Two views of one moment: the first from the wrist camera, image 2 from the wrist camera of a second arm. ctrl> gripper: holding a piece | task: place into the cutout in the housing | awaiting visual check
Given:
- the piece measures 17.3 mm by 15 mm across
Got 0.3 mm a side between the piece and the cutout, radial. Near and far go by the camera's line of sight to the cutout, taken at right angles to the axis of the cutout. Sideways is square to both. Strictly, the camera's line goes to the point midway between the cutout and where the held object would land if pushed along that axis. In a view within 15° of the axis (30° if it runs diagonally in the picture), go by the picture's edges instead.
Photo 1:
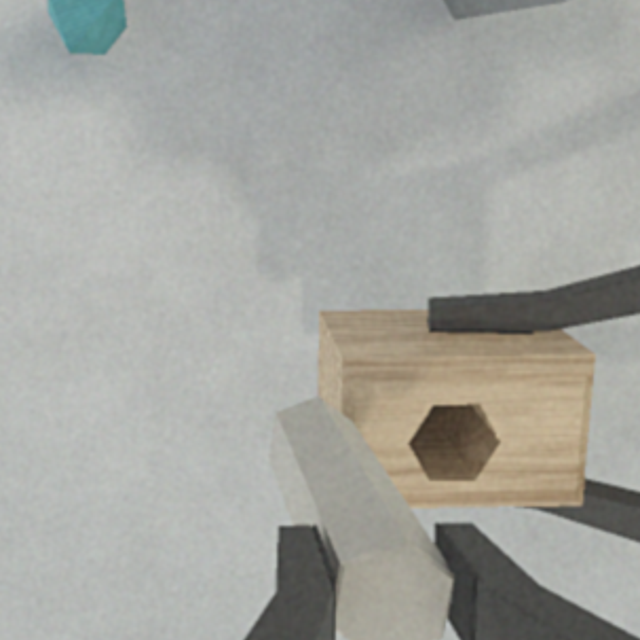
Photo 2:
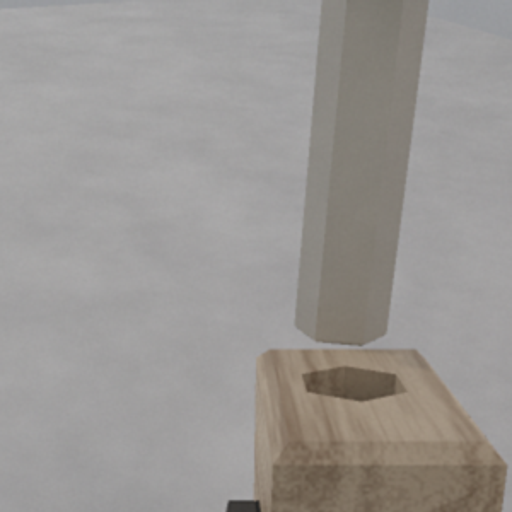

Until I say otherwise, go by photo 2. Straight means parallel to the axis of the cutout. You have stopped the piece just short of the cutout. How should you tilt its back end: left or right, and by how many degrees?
Left, 3°

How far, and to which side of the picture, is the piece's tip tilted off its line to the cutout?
3° to the left

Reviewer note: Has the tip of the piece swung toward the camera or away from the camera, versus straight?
The tip has swung 2° away from the camera.

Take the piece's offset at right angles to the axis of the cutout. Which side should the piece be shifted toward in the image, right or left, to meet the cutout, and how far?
Right, 3 mm

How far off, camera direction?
28 mm too far from the camera.

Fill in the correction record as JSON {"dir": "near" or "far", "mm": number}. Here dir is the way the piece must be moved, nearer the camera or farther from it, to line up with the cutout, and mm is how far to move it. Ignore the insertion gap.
{"dir": "near", "mm": 28}

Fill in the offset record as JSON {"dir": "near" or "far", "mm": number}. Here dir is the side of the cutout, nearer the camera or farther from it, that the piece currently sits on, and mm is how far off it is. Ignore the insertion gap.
{"dir": "far", "mm": 28}
